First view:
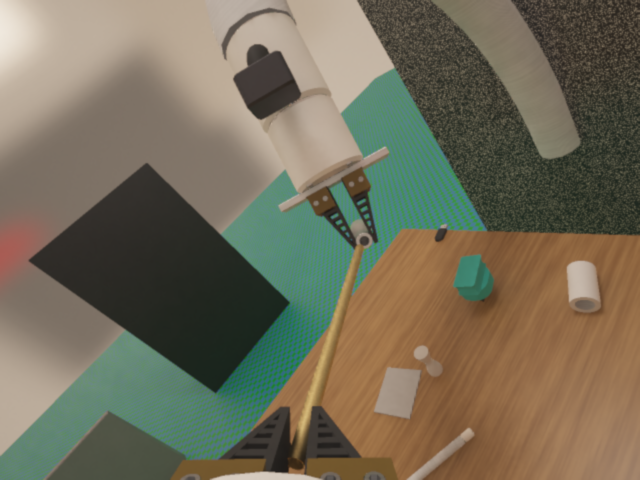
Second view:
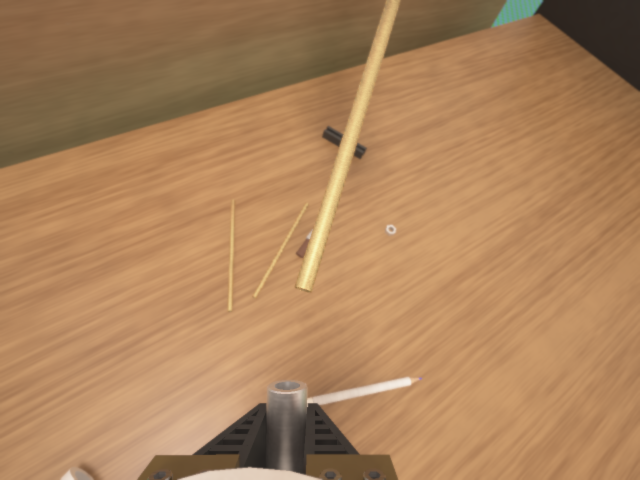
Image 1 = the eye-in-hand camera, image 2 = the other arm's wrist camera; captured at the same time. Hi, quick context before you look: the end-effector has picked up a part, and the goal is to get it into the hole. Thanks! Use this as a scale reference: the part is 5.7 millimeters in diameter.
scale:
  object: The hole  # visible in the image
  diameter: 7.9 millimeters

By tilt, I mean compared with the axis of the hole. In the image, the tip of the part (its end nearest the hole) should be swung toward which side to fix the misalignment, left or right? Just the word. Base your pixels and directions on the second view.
right
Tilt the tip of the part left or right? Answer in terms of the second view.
Right
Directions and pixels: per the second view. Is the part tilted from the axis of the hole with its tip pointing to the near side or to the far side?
near side
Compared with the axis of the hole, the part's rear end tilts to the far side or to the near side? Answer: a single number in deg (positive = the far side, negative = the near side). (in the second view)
11
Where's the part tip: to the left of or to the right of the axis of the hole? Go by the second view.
right
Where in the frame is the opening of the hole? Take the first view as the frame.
[364, 240]
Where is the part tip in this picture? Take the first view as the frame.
[359, 248]
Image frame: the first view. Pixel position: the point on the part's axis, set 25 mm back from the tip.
[354, 265]
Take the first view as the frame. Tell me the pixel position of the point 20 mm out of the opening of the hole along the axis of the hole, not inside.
[365, 244]
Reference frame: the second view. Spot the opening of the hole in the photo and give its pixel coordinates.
[287, 385]
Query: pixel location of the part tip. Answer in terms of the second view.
[302, 289]
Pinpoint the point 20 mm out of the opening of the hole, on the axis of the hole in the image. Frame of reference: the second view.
[288, 319]
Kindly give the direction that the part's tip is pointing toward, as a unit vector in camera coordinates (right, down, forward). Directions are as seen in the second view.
[-0.28, 0.91, -0.30]
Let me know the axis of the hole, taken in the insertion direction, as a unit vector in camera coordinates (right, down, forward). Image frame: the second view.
[-0.01, 0.99, -0.10]
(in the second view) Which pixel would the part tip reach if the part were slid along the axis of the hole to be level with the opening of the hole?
[301, 386]
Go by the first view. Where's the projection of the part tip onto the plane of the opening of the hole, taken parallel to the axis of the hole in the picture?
[358, 242]
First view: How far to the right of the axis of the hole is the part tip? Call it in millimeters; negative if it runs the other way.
-4
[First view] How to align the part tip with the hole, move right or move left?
right
